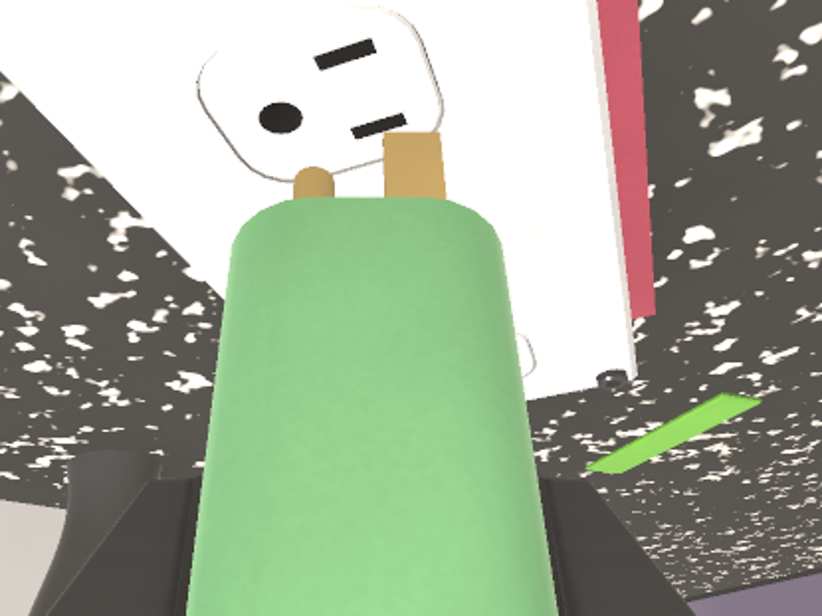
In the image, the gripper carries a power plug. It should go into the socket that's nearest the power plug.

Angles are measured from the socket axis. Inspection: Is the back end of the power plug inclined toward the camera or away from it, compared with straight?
The back end is inclined 10.4° toward the camera.
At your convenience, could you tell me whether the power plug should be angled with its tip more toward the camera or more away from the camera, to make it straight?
Toward
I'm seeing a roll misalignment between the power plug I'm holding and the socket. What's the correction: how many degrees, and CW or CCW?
20.0° CCW
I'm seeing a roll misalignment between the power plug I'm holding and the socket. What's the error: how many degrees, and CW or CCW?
20.0° CW
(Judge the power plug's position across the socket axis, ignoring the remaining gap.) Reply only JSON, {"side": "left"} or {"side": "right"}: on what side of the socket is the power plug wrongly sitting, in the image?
{"side": "right"}
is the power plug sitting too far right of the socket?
yes
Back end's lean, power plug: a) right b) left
b
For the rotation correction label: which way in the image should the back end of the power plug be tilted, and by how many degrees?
Right, 3.2°
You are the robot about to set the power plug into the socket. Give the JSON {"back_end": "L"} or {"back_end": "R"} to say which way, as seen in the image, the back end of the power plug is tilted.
{"back_end": "L"}
